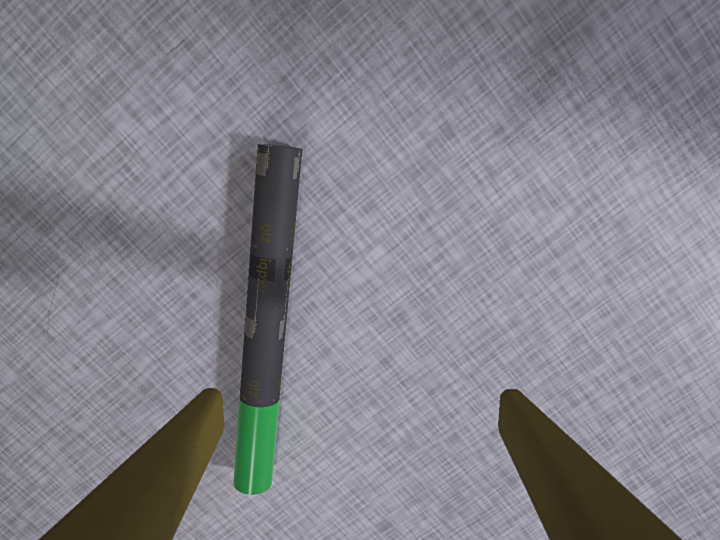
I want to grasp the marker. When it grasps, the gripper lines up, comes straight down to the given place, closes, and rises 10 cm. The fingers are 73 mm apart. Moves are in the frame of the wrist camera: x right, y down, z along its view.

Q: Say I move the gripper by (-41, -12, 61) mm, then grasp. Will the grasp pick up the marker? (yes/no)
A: no
